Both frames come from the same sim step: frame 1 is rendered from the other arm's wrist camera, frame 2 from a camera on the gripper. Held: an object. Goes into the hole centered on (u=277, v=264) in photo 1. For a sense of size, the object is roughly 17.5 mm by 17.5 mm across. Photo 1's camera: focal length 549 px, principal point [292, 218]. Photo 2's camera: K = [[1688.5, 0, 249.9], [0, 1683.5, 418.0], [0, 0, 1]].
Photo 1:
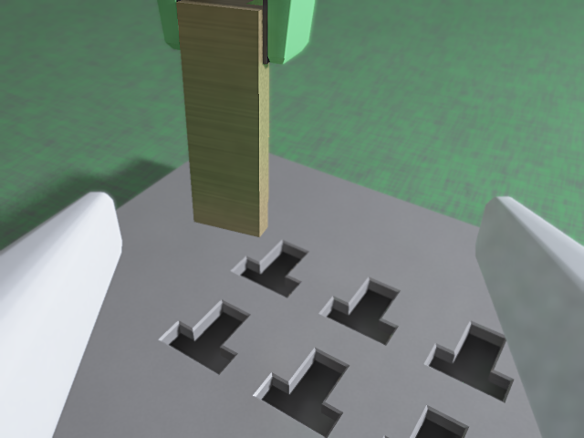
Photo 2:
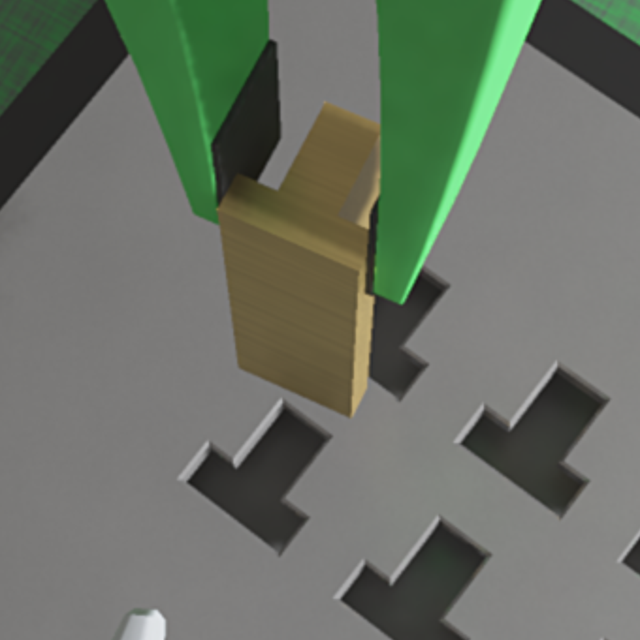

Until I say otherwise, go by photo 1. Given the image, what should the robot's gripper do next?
Tilt the object's rear end 2 deg to the left and 7 deg nearer to the camera, pivoting on its tip. Roll it 12 deg clockwise, as seen from its rear end. Move the object 9.2 mm to the right and 11.9 mm further from the camera. Then push it straight in.

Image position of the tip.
[241, 212]

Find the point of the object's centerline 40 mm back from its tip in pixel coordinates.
[237, 52]

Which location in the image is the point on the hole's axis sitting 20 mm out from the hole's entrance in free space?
[276, 212]

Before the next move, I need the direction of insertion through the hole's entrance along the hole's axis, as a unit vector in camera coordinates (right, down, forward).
[0.00, 0.78, 0.63]

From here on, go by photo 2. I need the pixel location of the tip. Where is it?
[321, 340]

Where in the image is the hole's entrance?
[386, 315]

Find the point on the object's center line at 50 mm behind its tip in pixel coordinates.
[321, 179]

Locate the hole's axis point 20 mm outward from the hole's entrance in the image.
[386, 279]

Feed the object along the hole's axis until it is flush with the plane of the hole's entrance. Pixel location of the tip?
[328, 388]

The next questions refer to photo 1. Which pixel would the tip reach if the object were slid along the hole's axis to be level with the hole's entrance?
[247, 294]

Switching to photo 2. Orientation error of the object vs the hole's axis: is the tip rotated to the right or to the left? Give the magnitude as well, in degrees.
Left, 2 deg

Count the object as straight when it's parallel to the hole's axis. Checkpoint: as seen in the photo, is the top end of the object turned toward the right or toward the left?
right

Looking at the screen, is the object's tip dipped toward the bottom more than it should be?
Yes
